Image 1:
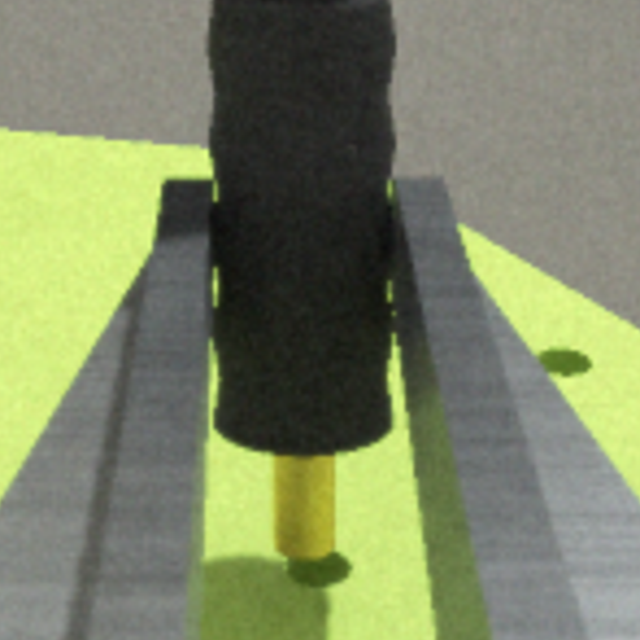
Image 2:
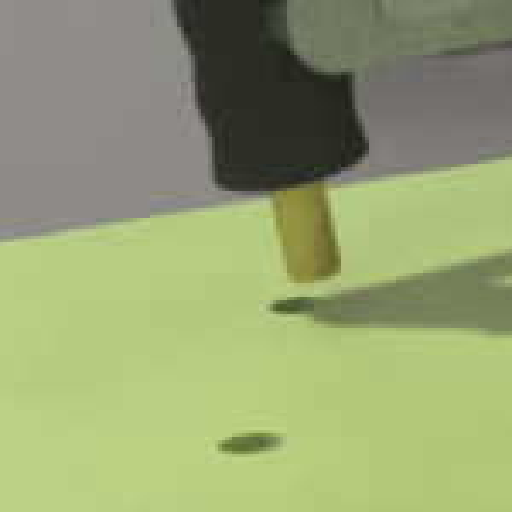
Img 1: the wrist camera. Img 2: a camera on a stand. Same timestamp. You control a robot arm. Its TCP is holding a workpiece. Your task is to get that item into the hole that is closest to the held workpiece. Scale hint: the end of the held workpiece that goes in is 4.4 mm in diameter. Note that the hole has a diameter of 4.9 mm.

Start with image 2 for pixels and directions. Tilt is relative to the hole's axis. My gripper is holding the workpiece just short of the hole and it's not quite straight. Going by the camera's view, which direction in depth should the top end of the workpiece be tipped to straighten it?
Away from the camera
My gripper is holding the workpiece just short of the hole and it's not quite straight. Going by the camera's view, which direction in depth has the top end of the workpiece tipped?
Toward the camera
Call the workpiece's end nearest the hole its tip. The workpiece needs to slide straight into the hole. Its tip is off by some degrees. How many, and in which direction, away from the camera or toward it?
4 degrees, away from the camera.
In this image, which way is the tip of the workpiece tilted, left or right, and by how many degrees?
Right, 7 degrees
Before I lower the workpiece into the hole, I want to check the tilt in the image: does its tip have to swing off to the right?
No
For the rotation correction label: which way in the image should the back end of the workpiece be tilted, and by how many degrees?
Right, 7°
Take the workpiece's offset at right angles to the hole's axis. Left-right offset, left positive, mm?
-1.6 mm
